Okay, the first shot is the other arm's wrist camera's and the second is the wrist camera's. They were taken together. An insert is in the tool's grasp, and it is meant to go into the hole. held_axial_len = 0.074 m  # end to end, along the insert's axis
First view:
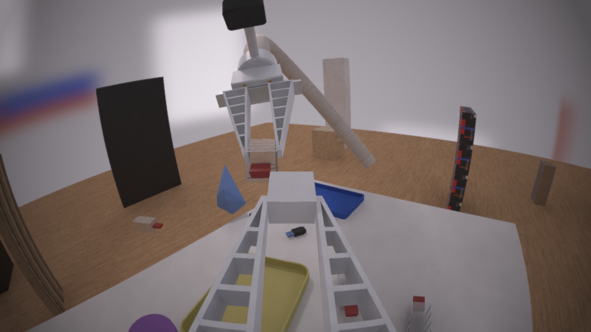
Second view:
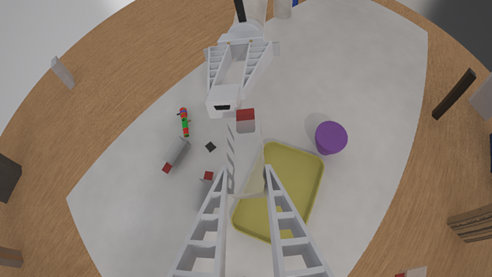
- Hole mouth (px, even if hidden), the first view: (290, 179)
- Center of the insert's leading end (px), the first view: (259, 174)
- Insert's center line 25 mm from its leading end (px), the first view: (261, 164)
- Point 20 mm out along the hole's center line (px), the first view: (290, 163)
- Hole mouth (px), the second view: (222, 107)
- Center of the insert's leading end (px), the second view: (245, 110)
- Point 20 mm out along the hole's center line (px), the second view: (217, 122)
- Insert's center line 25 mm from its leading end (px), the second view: (246, 135)
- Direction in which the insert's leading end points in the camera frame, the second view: [-0.02, -0.90, 0.44]
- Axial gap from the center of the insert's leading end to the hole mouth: 6 mm
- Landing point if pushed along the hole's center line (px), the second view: (246, 106)
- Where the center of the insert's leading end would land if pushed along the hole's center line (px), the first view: (259, 179)

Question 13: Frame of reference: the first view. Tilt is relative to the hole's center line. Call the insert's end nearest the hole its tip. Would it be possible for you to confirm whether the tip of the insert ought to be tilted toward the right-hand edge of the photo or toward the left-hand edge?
It ought to be tilted toward the left-hand edge.

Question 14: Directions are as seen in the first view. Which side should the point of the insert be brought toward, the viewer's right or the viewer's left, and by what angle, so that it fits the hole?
The viewer's left, 3°

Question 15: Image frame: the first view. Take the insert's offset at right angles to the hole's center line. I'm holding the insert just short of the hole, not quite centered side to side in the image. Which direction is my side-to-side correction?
Rightward.

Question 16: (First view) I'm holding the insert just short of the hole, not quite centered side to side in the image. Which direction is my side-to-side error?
Leftward.

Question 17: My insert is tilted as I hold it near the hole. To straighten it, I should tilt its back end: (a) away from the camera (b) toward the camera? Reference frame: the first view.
b

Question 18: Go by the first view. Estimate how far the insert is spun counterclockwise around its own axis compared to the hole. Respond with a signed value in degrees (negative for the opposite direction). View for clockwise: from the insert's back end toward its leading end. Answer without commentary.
1

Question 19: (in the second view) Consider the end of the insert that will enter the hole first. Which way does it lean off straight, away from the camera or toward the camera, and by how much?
Toward the camera, 15°

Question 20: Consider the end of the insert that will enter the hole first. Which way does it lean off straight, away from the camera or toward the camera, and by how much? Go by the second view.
Toward the camera, 15°

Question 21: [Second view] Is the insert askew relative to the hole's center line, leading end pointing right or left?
Left

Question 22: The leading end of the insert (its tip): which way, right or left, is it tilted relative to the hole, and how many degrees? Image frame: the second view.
Left, 10°
